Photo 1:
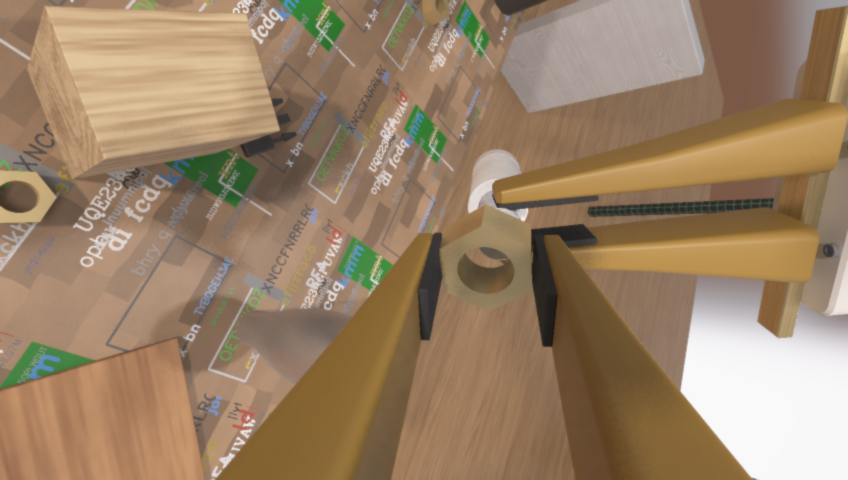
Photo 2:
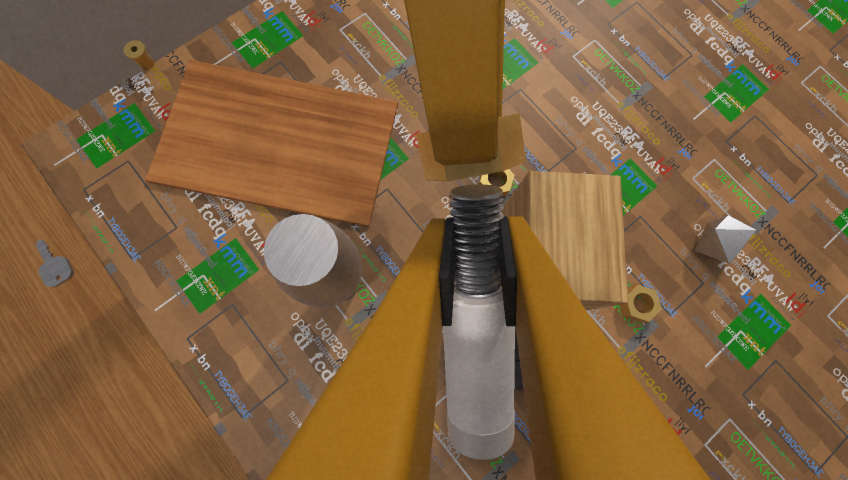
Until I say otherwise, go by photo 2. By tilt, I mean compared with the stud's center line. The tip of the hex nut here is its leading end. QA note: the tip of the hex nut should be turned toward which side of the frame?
Left
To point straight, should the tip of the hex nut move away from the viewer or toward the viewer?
away
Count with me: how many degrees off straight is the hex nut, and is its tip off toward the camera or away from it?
4.9 degrees, toward the camera.
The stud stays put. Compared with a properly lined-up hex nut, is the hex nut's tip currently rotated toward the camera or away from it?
The tip is rotated 4.9° toward the camera.
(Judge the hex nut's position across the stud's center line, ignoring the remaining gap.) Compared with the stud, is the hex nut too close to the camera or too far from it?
Too far
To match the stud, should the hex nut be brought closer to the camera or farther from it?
Closer
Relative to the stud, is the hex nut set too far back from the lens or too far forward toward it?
Too far back from the lens, 3.2 mm.
